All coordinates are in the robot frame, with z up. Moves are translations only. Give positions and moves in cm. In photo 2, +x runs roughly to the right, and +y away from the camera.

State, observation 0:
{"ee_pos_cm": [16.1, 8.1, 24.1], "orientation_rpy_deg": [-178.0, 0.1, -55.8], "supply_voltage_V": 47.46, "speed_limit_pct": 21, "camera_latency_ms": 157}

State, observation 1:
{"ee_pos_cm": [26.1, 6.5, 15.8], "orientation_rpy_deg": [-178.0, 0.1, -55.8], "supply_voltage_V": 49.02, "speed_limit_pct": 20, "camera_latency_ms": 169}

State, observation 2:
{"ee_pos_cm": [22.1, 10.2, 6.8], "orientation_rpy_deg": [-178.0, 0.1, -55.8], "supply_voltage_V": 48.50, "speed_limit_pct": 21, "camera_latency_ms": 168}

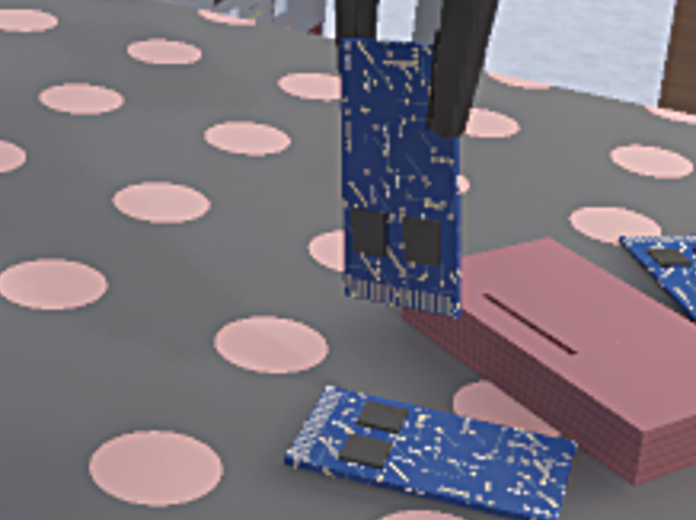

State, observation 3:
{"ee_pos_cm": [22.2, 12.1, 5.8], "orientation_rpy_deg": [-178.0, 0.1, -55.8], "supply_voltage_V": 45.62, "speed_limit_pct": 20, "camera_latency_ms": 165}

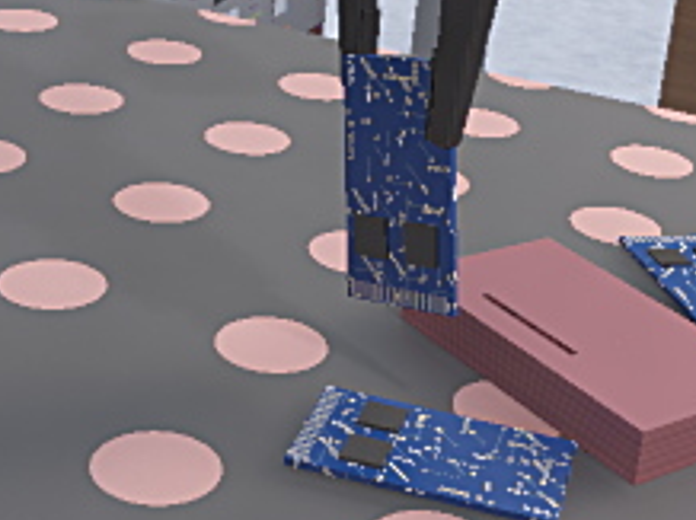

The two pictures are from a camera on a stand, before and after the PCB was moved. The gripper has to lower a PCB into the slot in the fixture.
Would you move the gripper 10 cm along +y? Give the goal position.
[22.2, 22.1, 5.8]
